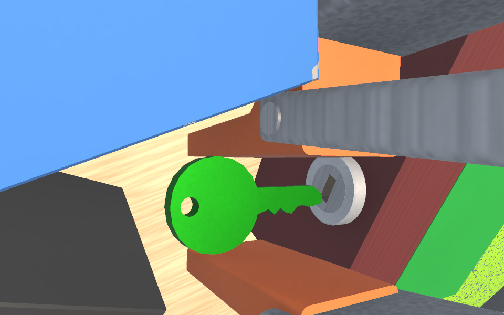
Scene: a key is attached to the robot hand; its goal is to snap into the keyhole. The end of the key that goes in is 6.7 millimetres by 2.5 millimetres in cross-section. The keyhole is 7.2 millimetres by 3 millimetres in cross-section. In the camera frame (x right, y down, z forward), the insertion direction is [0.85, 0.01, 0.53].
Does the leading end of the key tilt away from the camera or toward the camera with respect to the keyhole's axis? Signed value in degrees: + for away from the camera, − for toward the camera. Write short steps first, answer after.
Leading end at (318,198)
30 mm back along its center line: (212,204)
If it were straight, that would be at (212,204)
The difference has a component of 0.0 px toward the camera
At about 2.02 px/mm, that's 0.0 / 2.02 = 0.0 mm
Its rear end leans asin(0.0 / 30) = 0° that way
Answer: 0
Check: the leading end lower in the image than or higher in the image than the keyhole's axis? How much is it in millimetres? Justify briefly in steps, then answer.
Leading end at (318,198), keyhole at (327,188)
Gap along the axis ≈ 3.8 mm
Pushed straight in, it lands at (330,197)
Its miss has a component of 9.2 px down in the image
Scale that way ≈ 3.83 px/mm
Offset = 9.2 / 3.83 = 2.4 mm
Answer: Lower, 2.4 mm
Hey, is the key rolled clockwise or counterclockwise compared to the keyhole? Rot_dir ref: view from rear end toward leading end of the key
Counterclockwise
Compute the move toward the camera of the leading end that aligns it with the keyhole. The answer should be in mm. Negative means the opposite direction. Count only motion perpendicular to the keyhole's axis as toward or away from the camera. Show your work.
Leading end at (318,198), keyhole at (327,188)
Gap along the axis ≈ 3.8 mm
Pushed straight in, it lands at (330,197)
Its miss has a component of 1.4 px toward the camera
Scale that way ≈ 2.63 px/mm
Offset = 1.4 / 2.63 = 0.5 mm
Answer: -0.5
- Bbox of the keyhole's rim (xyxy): [319, 173, 336, 203]
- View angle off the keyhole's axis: 47°
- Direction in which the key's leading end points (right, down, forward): [0.85, 0.01, 0.53]
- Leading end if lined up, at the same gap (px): (316,189)
